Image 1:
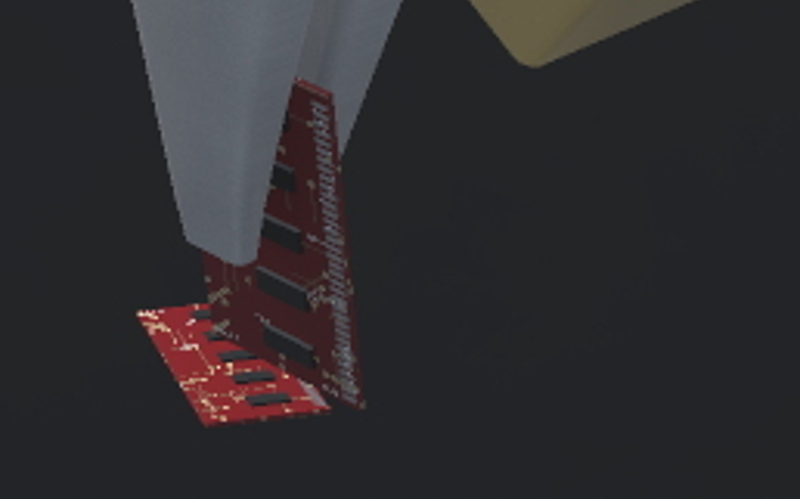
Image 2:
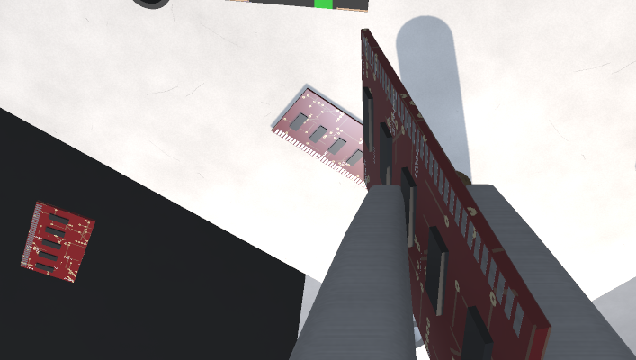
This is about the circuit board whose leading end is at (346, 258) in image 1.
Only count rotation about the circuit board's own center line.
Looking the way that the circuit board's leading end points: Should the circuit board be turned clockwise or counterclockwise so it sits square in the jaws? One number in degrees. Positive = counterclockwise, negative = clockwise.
14
